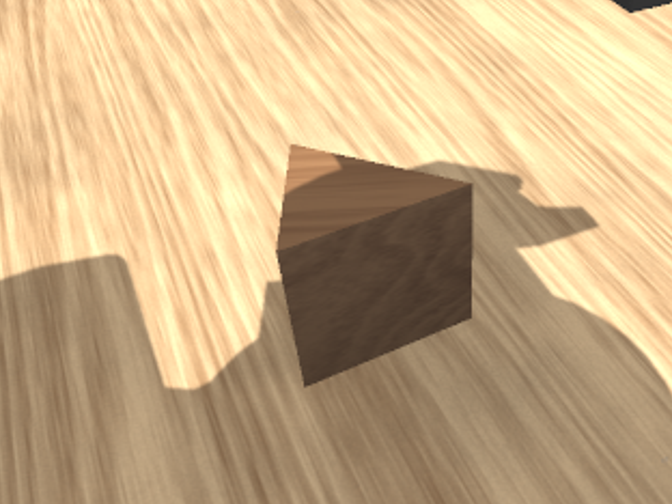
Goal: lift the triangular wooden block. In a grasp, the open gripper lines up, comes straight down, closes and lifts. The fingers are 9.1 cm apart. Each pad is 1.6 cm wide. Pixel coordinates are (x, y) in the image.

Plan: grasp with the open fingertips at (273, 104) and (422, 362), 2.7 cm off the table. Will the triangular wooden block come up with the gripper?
Yes.
